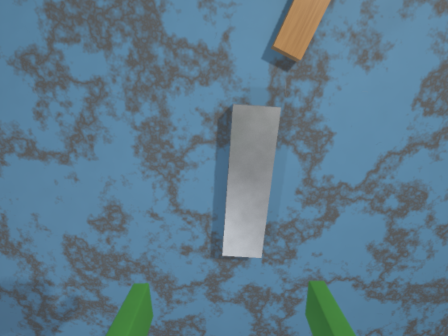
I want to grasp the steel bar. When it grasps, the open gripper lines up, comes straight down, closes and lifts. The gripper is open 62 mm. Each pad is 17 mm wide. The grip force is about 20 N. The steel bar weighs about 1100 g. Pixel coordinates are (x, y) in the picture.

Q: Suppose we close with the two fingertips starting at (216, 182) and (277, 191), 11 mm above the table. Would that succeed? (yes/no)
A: yes
